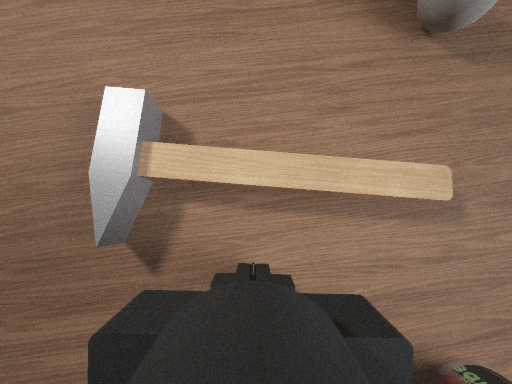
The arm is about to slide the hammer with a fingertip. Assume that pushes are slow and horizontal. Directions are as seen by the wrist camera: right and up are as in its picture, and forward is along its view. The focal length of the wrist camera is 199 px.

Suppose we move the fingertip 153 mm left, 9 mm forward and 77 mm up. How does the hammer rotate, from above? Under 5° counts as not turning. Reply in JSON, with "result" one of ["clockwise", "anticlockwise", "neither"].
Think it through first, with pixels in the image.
The push goes from (253, 275) to (62, 174).
In the image, it goes mostly left.
The center of mass is at (147, 156).
The push's line passes below the center of mass.
Pushing left, below the center of mass, turns it clockwise.
Answer: {"result": "clockwise"}
